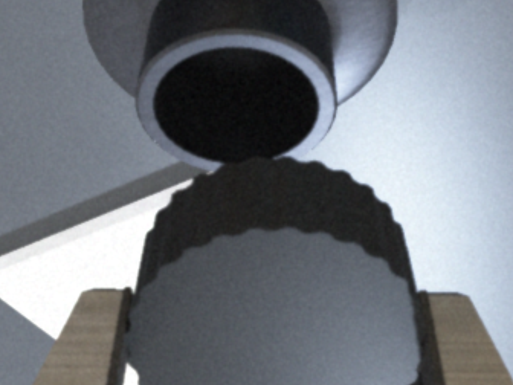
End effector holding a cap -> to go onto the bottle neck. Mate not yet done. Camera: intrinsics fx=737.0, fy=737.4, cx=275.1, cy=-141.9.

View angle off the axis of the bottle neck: 48 deg
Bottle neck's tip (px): [236, 108]
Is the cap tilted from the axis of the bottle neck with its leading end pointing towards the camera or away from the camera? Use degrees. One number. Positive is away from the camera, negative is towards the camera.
11
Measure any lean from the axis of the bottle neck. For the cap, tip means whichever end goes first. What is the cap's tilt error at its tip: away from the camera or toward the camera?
The tip is off by 11° away from the camera.
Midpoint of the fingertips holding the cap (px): [275, 301]
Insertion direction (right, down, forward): [-0.01, -0.49, 0.87]
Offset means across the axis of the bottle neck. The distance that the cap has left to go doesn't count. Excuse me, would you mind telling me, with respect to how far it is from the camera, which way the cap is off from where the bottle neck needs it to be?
Too far from the camera
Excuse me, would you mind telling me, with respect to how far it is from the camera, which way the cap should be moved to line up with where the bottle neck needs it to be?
Nearer the camera
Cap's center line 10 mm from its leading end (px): [275, 322]
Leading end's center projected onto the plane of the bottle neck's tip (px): [274, 140]
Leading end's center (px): [274, 265]
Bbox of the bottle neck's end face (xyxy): [139, 35, 333, 173]
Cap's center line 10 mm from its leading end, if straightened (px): [275, 331]
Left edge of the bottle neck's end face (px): [138, 107]
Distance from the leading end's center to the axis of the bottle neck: 11.0 mm
